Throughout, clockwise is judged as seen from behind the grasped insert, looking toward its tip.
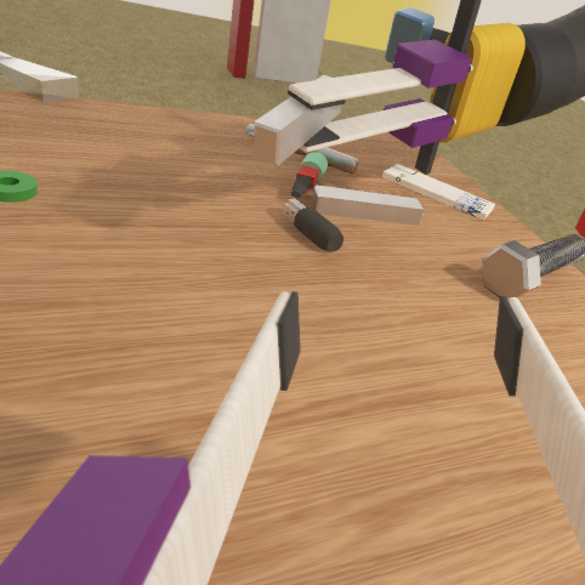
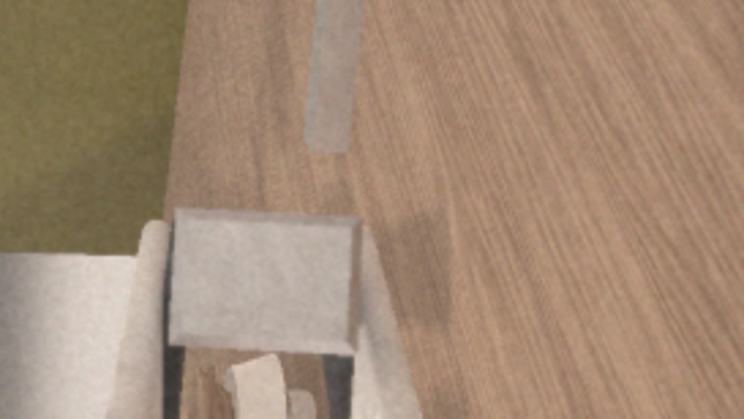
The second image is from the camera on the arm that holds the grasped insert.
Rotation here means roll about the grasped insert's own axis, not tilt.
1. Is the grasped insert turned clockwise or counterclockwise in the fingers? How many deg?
2 degrees clockwise
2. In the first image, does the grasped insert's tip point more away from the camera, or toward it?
Toward
